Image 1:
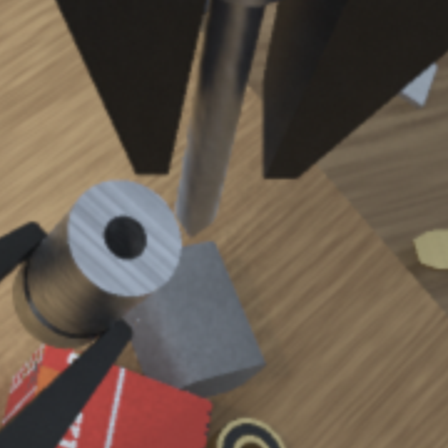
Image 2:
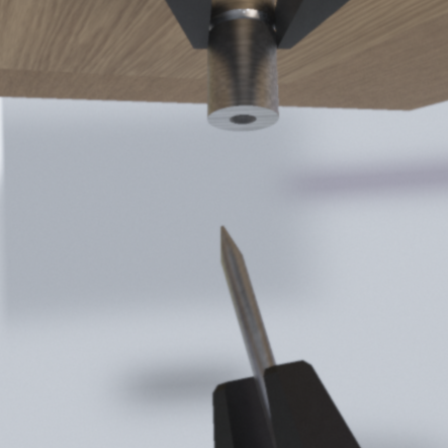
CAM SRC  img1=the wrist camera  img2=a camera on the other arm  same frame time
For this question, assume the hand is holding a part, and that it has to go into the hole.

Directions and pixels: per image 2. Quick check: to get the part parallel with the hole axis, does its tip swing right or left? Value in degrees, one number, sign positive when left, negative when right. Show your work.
Tip at (222, 226)
20 mm back along its center line: (261, 358)
If it were straight, that would be at (223, 363)
The difference has a component of 37.9 px right
At about 7.09 px/mm, that's 37.9 / 7.09 = 5.3 mm
Its tail end leans asin(5.3 / 20) = 15° that way, so its tip points left
Answer: -15
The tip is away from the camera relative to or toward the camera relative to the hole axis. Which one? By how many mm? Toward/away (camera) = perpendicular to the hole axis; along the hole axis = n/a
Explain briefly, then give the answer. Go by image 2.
Image 2: tip at (222, 226), hole at (242, 119)
Image 1: tip at (191, 235), hole at (125, 237)
Let g be the gap along the axis, d the offset away from image 2's camera, and s the offset to the right in image 2
s ≈ -3.6 mm
In image 2 it looks 16.2 mm out along the axis: 0.94 g + 0.35 d + 0.01 s = 16.2
In image 1 it looks 4.3 mm out along the axis: 0.45 g + 0.89 d - 0.04 s = 4.3
Solving: g = 19.1 mm, d = -5.0 mm
Answer: 5.0 mm toward
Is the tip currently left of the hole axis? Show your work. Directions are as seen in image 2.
Tip at (222, 226), hole at (242, 119)
Gap along the axis ≈ 19.2 mm
Pushed straight in, it lands at (221, 109)
Its miss has a component of 21.7 px left
Scale that way ≈ 6.03 px/mm
Offset = 21.7 / 6.03 = 3.6 mm
Answer: Yes
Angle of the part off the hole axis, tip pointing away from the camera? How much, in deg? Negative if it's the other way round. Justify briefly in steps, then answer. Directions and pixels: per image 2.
If it were straight, the part would be seen about 80° from end-on
It's seen about 72° from end-on
Its tail end leans 80 - 72 = 8° toward the camera, so its tip points away from the camera
Answer: +8
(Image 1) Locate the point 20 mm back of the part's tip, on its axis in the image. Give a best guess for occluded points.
(213, 125)
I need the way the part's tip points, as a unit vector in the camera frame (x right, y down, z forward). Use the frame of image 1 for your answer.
[-0.02, 0.20, 0.98]
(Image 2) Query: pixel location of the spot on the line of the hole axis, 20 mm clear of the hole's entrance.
(245, 236)
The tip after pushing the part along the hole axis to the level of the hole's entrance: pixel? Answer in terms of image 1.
(120, 295)
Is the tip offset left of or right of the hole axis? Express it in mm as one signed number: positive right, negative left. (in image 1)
-0.5
